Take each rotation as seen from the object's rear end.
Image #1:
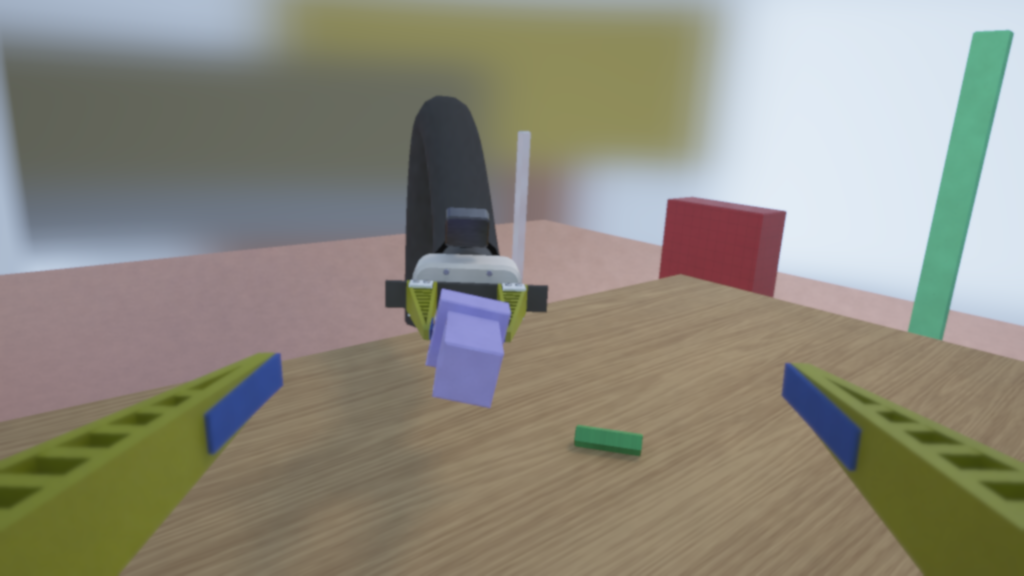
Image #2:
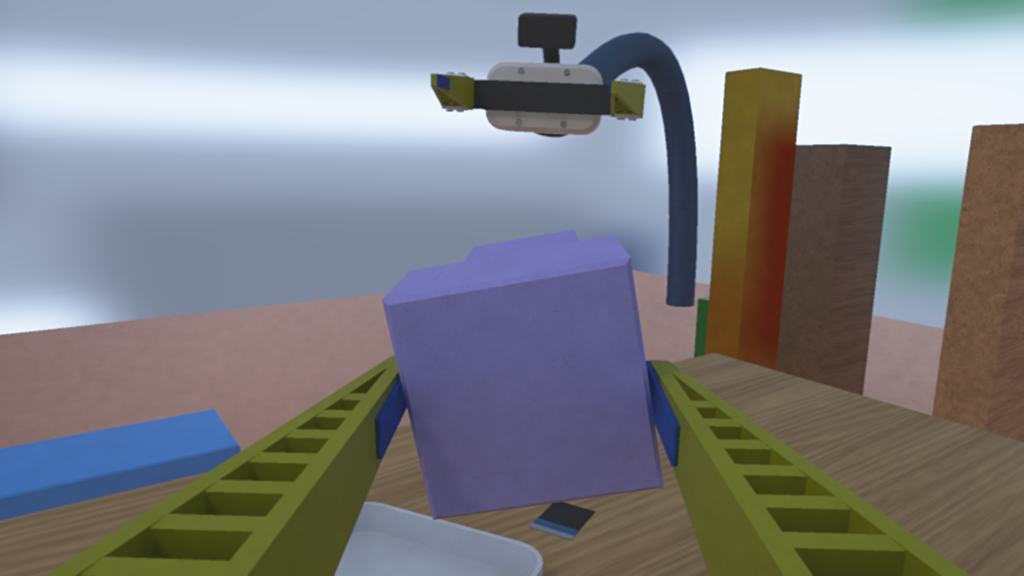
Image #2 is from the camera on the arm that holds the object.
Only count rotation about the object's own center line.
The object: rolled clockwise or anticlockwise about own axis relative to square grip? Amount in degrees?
anticlockwise, 11 degrees
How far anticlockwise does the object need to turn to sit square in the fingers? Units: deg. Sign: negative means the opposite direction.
-11
